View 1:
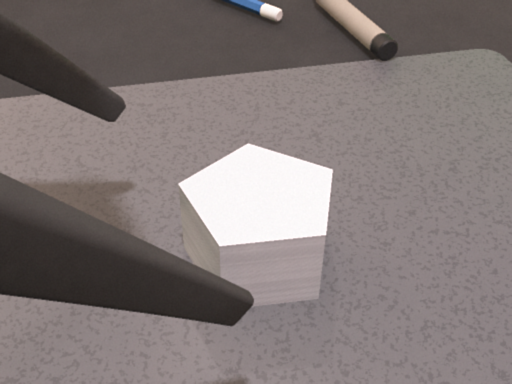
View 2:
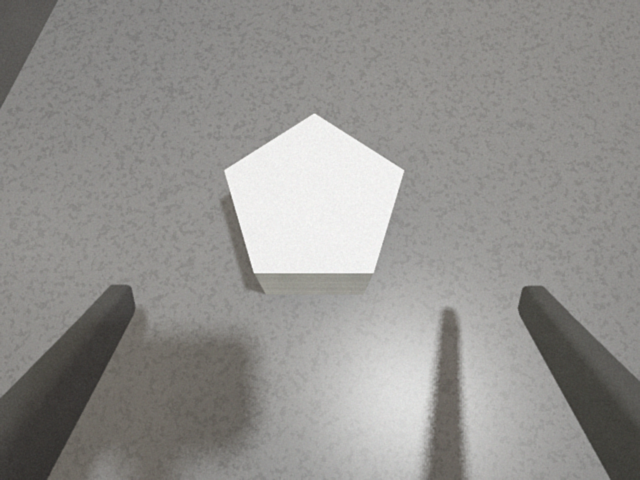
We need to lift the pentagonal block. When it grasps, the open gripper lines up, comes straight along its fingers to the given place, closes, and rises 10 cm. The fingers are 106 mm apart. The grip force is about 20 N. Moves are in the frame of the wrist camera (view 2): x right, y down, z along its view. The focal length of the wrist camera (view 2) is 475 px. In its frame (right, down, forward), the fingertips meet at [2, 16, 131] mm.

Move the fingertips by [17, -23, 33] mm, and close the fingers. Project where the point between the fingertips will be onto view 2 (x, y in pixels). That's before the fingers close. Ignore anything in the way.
[373, 219]

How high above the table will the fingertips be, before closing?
26 mm

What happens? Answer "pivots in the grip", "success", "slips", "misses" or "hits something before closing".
success
